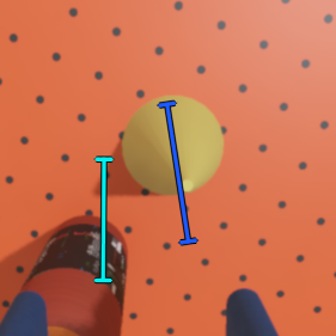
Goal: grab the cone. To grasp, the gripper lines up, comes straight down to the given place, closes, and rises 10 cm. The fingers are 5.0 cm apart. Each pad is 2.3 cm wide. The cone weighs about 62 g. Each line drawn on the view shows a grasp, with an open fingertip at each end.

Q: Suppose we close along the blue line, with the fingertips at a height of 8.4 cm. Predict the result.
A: It's held firmly, and lifts cleanly.
